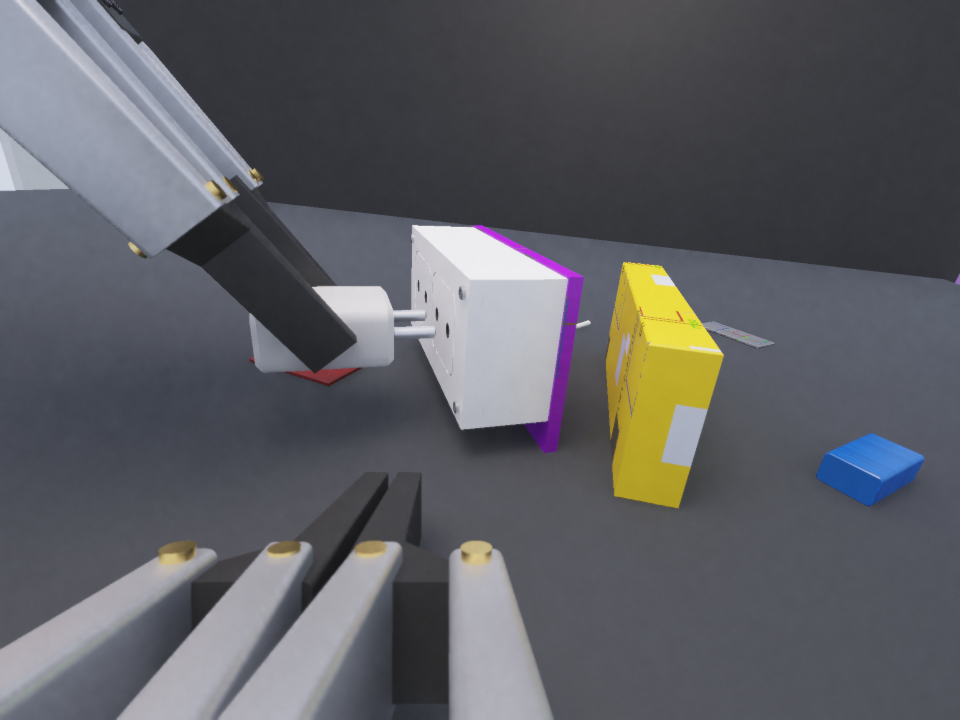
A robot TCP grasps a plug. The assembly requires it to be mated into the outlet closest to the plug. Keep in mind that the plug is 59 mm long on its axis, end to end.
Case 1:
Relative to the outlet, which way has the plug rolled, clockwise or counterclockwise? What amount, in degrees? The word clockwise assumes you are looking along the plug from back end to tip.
0°
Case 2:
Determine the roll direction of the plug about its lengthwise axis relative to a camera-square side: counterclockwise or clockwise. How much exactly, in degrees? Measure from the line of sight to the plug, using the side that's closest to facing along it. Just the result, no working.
19° clockwise
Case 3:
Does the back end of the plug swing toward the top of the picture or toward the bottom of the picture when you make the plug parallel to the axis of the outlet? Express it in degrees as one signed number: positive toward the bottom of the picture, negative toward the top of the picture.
0
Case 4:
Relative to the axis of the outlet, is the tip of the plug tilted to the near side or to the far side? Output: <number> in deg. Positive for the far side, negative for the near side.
0
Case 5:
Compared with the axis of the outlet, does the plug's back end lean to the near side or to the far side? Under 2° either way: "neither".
neither
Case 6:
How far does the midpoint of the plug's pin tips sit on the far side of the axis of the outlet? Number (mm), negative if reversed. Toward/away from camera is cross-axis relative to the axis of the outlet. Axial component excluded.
0
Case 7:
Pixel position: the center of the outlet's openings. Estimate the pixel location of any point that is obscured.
(441, 321)
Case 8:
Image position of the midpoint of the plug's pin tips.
(430, 323)
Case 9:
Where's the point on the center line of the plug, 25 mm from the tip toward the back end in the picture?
(361, 325)
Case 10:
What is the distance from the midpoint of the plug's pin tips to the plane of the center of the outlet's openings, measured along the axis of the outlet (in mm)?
4
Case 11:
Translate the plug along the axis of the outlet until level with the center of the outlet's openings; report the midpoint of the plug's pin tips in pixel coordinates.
(441, 322)
